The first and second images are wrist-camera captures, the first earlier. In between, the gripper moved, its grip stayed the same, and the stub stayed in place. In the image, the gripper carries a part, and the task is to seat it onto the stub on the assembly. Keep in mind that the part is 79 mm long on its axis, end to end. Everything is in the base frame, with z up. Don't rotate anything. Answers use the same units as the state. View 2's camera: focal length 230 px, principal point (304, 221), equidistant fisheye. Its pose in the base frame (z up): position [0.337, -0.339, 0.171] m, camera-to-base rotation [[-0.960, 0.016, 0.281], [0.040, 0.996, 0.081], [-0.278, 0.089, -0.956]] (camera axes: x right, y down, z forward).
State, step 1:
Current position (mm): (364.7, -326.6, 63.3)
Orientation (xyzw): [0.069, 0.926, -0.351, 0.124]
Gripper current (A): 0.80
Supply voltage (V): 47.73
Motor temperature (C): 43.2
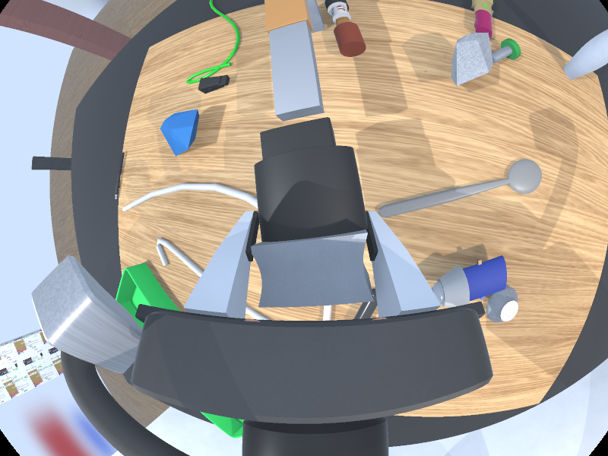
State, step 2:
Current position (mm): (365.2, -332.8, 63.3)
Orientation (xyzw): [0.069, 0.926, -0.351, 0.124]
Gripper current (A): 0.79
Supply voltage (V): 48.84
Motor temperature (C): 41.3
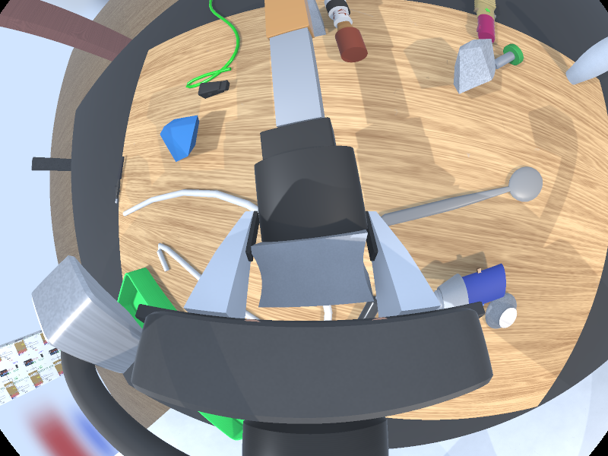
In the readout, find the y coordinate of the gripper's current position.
-332.8 mm

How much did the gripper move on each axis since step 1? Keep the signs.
(0.5, -6.2, 0.0)

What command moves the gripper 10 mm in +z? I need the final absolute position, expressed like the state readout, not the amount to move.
(365.2, -332.8, 73.3)
